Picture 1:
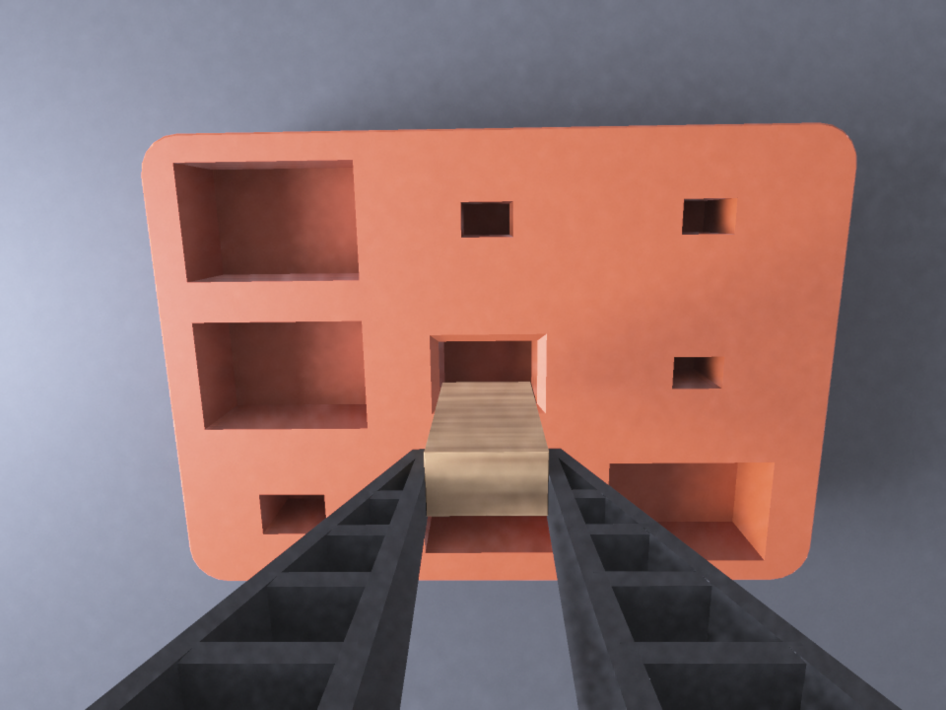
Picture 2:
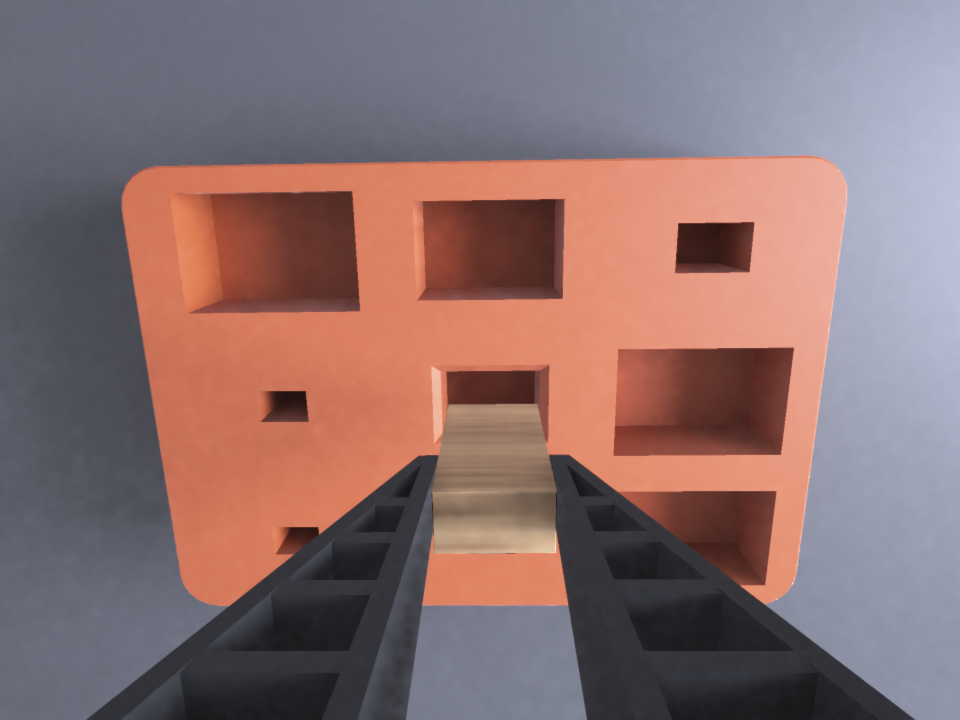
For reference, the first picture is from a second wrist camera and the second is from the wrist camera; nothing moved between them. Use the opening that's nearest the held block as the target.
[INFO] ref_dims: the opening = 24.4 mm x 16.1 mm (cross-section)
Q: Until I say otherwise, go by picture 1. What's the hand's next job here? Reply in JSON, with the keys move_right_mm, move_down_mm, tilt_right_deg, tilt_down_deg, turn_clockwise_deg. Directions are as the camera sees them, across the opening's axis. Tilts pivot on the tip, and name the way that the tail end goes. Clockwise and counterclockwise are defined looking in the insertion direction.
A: {"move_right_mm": 0.5, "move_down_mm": -1.7, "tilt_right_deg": 0, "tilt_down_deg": 0, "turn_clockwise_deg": 0}
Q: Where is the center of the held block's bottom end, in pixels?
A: (486, 405)
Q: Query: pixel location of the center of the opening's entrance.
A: (488, 374)
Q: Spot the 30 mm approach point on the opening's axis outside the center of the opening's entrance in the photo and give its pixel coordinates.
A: (489, 413)
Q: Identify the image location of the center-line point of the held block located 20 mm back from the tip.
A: (486, 438)
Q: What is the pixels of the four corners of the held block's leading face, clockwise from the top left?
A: (442, 382), (530, 381), (529, 427), (443, 428)
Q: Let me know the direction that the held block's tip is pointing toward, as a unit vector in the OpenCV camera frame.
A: [0.02, -0.22, 0.97]
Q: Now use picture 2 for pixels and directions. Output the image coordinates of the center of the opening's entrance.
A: (490, 404)
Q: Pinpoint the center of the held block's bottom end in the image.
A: (492, 427)
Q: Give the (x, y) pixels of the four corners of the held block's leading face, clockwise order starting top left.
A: (448, 404), (536, 403), (536, 449), (450, 450)
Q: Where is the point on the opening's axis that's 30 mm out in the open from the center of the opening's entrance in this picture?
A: (490, 454)
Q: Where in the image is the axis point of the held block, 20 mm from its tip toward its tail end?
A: (493, 466)
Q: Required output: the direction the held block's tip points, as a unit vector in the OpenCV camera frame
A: [0.01, -0.26, 0.97]
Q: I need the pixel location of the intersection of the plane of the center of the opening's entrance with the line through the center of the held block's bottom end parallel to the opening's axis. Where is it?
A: (492, 398)
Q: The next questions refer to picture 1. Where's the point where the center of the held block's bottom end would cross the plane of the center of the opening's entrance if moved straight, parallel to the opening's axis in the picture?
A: (486, 381)
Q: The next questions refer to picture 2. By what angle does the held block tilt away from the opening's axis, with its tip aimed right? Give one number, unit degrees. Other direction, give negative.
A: 0
